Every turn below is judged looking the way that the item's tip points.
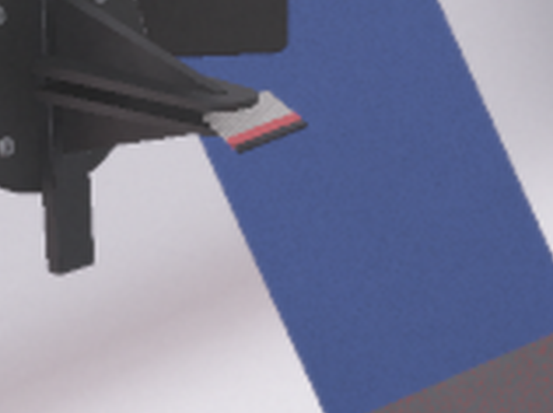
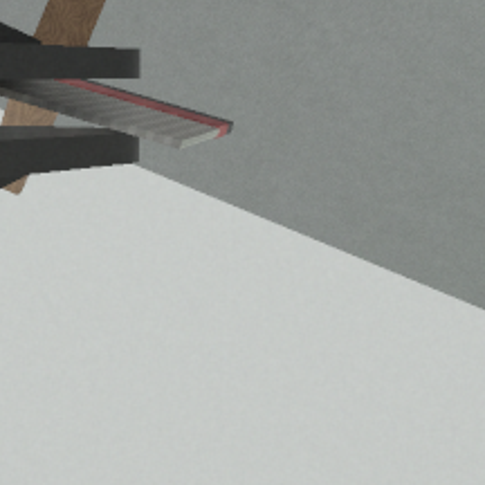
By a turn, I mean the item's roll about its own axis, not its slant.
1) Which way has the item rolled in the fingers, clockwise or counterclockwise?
Clockwise

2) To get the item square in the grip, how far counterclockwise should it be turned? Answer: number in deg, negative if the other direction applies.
16
